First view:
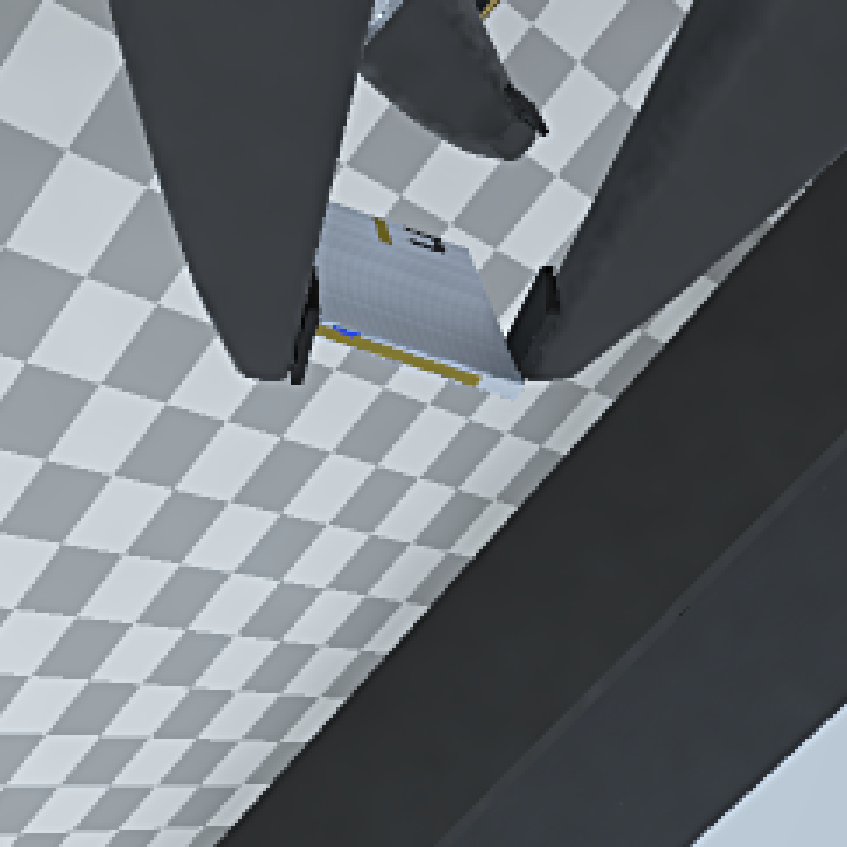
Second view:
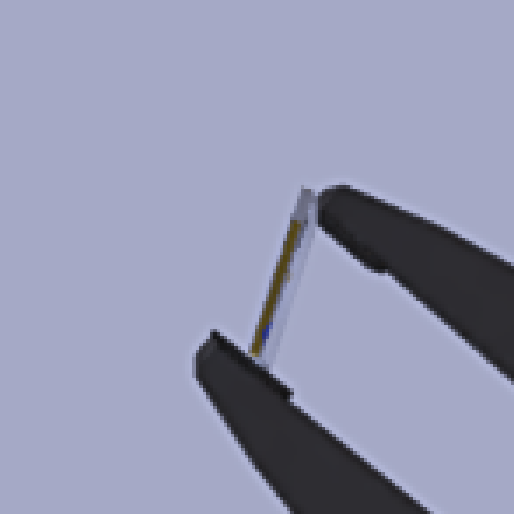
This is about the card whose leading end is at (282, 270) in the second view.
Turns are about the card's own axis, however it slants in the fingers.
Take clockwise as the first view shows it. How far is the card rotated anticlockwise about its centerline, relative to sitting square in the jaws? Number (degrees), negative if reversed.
-20
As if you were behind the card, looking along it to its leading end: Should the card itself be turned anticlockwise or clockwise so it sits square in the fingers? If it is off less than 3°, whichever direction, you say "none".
anticlockwise
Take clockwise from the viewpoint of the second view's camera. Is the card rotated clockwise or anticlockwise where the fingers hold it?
anticlockwise
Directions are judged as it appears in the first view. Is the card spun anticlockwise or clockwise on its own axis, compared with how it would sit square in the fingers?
clockwise
